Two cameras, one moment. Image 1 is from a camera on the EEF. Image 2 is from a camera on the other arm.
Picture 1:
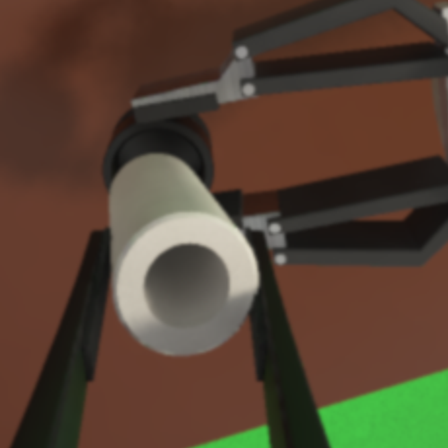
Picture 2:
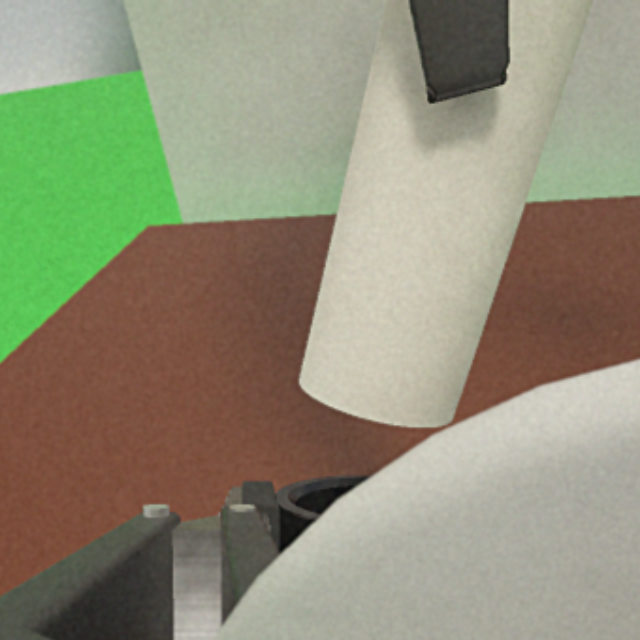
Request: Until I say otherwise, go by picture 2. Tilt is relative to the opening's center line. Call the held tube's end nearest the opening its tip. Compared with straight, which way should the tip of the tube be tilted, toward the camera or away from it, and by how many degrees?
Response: Toward the camera, 9°
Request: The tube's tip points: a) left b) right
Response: a
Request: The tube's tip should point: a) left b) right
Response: b
